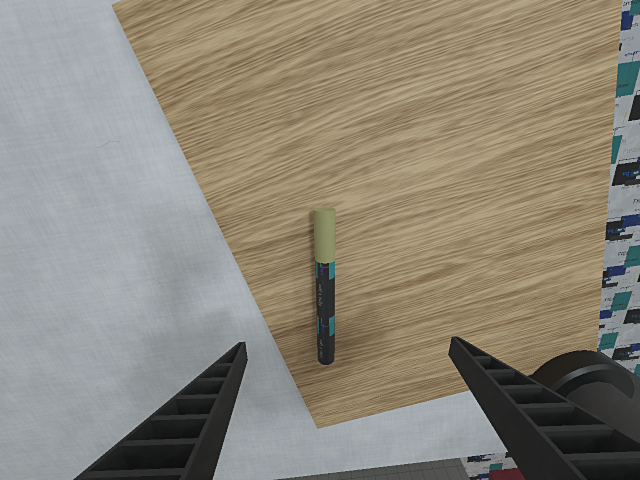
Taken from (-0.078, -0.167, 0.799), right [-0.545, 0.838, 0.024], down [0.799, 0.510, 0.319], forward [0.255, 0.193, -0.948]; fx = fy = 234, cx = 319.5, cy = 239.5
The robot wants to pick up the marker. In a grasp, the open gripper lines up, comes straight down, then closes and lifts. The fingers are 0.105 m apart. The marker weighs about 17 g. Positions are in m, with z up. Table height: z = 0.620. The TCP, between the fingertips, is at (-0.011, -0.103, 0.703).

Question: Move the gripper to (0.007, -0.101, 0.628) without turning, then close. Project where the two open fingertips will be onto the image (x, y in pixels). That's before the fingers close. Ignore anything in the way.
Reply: (262, 297) and (387, 294)

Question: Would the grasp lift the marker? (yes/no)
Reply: yes
